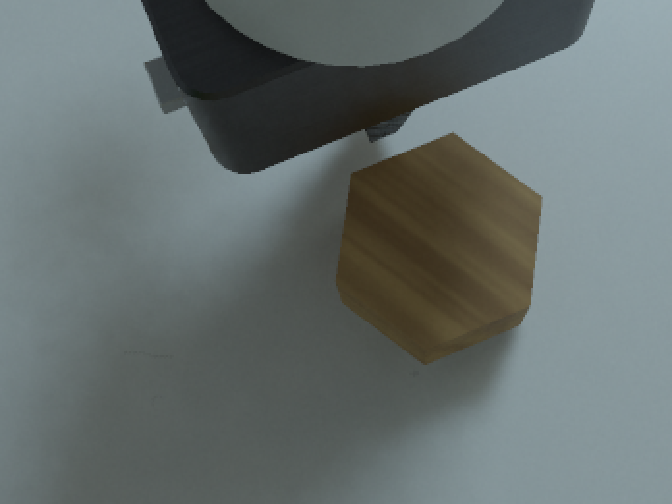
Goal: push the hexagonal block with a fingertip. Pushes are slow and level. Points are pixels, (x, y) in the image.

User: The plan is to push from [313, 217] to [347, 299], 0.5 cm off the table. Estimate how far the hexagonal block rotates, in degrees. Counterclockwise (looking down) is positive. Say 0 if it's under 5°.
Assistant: 20
